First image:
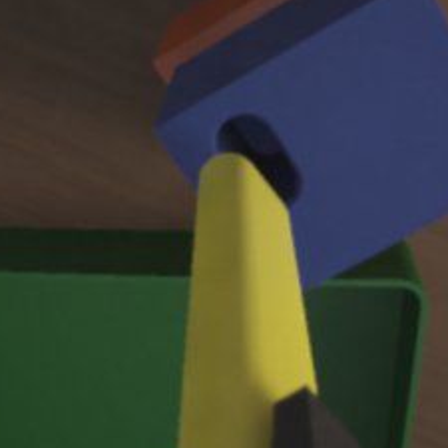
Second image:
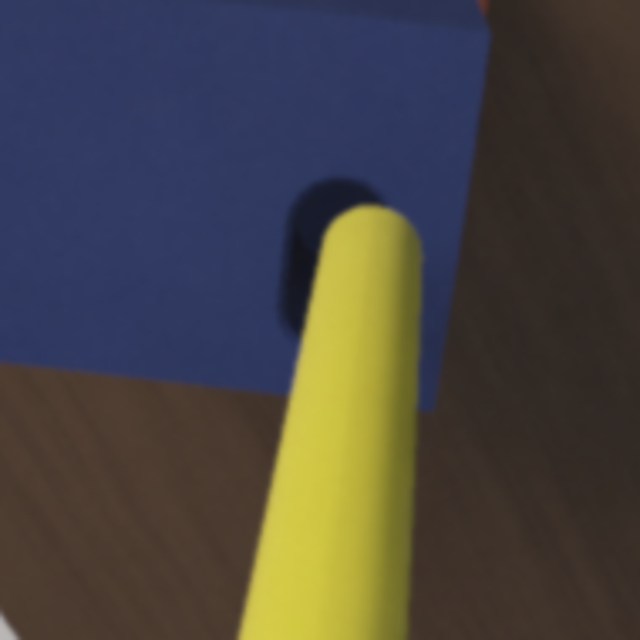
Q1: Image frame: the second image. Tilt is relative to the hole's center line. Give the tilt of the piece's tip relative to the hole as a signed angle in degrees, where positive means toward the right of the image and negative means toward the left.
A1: +2.6°
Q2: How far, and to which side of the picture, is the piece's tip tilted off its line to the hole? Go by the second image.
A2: 2.6° to the right
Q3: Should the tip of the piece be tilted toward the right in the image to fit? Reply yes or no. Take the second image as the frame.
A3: no
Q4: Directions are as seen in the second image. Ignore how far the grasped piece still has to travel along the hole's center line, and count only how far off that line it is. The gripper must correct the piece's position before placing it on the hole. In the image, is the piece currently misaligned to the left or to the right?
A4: To the right
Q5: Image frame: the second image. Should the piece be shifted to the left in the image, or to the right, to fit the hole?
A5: It should be shifted to the left.
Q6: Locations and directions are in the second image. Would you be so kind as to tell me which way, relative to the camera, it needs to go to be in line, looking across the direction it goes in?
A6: Away from the camera
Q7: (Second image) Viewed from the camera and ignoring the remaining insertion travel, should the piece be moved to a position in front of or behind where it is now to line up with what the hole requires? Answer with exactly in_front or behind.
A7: behind
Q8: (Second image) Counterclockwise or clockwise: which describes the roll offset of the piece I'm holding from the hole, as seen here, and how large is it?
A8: Counterclockwise, 4.7°.
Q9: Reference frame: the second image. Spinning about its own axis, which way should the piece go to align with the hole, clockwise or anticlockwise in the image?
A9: It should go clockwise.
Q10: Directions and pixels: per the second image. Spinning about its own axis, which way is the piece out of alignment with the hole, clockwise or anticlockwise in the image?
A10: It's out anticlockwise.
